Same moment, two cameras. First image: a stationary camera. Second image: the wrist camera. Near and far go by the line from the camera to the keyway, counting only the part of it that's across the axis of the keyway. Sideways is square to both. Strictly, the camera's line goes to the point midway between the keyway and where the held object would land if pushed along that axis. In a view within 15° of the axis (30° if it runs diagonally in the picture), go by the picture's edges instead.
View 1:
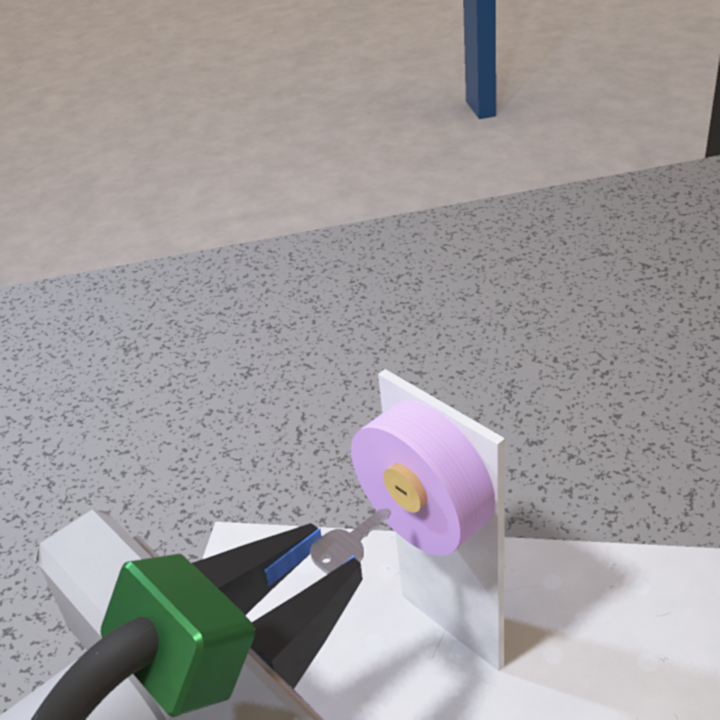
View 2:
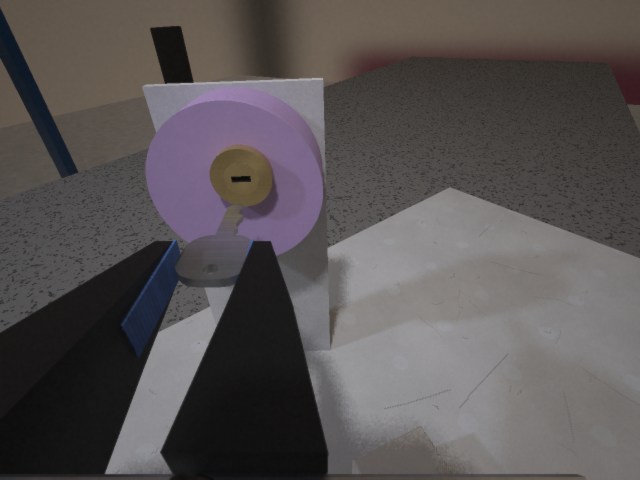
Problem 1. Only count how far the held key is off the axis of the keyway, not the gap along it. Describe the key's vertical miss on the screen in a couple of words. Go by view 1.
Too far down

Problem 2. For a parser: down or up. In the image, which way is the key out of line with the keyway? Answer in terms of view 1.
down

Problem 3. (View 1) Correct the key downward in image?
No

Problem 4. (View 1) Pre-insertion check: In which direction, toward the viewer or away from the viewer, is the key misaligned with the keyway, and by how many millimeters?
Away from the viewer, 6 mm

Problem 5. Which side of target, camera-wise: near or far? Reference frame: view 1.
Far.

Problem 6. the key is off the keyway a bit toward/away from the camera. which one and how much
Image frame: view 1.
away, 6 mm
